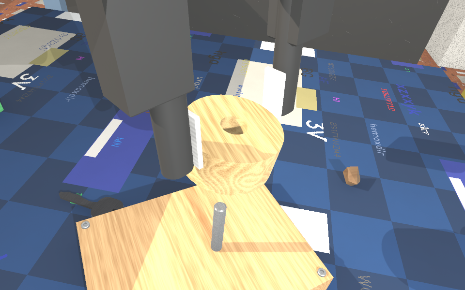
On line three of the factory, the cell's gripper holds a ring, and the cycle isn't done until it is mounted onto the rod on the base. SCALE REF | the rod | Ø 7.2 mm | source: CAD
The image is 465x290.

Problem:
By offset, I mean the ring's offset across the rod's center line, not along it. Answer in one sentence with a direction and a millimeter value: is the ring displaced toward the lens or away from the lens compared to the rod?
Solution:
It is displaced 2.9 mm away from the lens.
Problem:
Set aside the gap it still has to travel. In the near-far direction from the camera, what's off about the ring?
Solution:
It's too far from the camera.
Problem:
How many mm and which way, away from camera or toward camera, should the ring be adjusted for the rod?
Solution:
2.9 mm toward the camera.
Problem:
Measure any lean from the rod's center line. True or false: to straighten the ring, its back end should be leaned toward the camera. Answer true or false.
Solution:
false
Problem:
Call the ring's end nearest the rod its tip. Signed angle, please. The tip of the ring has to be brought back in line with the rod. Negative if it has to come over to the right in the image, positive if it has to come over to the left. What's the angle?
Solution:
-6°
